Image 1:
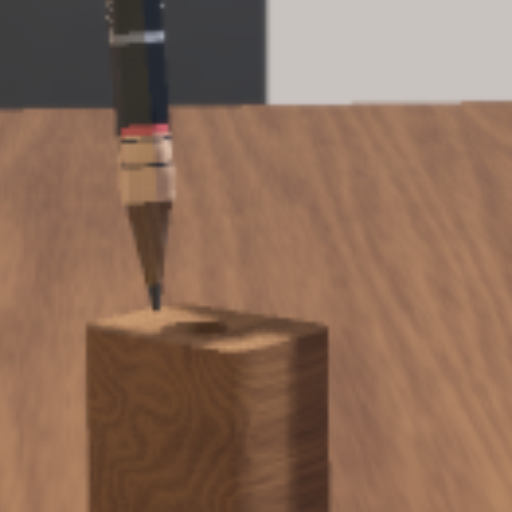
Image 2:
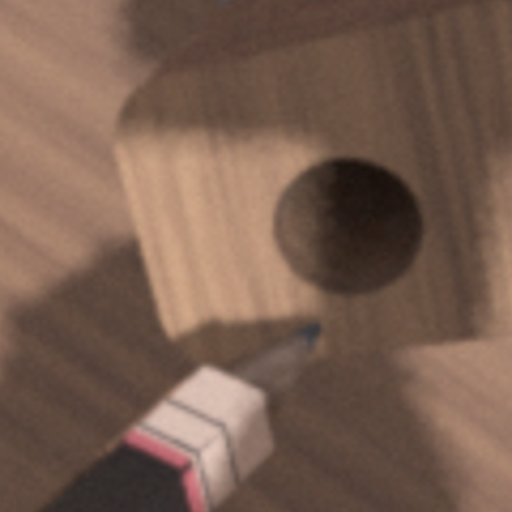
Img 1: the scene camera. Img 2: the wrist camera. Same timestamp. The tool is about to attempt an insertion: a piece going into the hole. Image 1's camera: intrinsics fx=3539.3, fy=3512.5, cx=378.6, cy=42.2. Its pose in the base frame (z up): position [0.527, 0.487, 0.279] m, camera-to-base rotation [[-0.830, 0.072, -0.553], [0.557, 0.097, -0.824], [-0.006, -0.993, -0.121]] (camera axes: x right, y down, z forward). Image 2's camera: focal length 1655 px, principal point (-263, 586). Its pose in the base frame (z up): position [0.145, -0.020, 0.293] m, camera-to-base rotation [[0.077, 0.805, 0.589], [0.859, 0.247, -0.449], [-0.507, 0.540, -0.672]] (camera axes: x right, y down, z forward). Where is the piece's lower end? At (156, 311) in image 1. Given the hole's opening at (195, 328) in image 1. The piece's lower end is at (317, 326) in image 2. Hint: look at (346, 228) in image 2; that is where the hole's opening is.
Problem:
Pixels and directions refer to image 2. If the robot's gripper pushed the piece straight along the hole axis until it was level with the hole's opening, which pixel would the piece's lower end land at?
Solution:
(329, 307)
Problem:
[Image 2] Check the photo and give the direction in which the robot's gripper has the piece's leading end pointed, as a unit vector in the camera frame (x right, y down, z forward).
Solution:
[0.62, -0.49, 0.61]
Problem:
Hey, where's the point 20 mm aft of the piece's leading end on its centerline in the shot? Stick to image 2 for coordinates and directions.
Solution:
(216, 423)
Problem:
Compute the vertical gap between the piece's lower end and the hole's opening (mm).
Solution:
4
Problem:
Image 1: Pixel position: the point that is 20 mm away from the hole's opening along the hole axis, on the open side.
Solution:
(194, 218)
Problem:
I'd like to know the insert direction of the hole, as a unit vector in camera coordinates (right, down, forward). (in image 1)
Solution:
[0.01, 0.99, 0.12]
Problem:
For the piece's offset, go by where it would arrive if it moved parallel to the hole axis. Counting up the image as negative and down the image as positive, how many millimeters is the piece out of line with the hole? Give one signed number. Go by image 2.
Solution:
+8 mm
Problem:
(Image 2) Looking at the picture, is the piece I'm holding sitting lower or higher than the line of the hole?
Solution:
lower
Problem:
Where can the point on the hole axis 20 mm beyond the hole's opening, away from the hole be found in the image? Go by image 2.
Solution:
(281, 327)
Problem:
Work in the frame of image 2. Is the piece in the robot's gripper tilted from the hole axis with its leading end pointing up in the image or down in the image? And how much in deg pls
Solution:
0°
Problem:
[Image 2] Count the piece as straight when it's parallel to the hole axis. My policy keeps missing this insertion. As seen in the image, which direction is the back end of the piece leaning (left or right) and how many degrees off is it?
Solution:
Left, 8 degrees
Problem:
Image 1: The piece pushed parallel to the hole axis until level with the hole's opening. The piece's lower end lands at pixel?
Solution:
(156, 333)
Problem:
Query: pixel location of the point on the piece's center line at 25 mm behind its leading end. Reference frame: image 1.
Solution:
(146, 171)
